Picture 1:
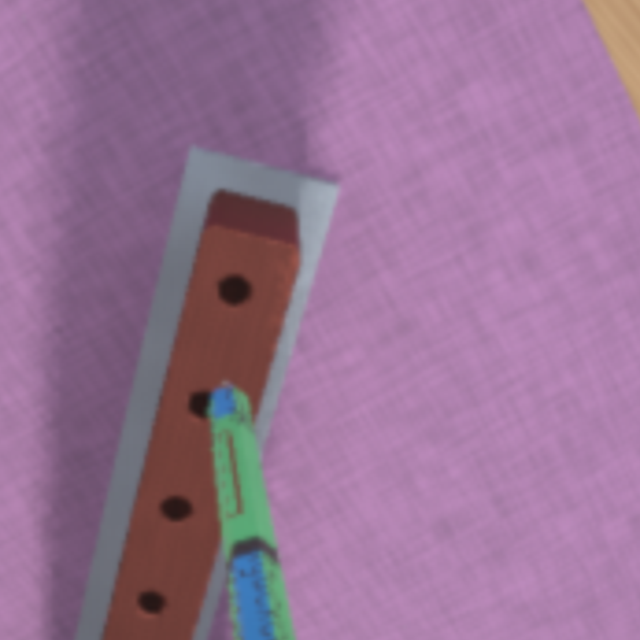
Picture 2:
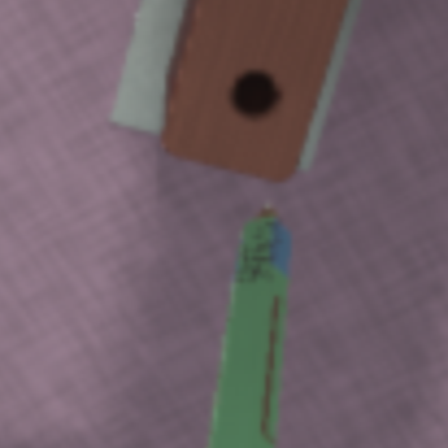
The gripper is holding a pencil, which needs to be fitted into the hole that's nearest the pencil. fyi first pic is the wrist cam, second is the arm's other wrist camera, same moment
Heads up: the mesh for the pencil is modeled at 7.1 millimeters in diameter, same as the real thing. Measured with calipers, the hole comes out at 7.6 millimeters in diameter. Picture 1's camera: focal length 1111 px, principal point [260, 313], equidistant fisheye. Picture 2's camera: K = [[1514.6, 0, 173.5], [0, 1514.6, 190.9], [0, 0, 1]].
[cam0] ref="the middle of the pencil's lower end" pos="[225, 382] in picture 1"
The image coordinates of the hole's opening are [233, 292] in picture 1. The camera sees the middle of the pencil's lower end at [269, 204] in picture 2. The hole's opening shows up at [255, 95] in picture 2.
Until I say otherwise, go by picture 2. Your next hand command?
Swing the pencil's tail end 6° to the right and 3° nearer to the camera, pivoting on its leading end. Then guide it straight in.
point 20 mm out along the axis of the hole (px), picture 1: [230, 322]
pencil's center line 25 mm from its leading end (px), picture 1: [232, 433]
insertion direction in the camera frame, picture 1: [0.01, -0.34, 0.94]
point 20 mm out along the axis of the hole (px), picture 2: [260, 131]
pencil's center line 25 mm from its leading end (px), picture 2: [259, 289]
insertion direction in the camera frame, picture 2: [0.01, -0.34, 0.94]
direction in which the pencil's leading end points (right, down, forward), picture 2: [0.10, -0.39, 0.91]
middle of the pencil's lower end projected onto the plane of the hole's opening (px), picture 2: [254, 95]
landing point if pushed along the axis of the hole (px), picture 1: [234, 291]

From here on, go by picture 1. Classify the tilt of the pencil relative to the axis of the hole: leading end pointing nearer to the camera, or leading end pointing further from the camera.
further

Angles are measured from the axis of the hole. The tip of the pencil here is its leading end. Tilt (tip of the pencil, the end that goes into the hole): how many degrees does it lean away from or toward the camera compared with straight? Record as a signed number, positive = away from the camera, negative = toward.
4°

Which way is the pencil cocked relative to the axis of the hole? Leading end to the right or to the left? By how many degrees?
5° left

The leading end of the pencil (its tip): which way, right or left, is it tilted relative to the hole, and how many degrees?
Left, 5°
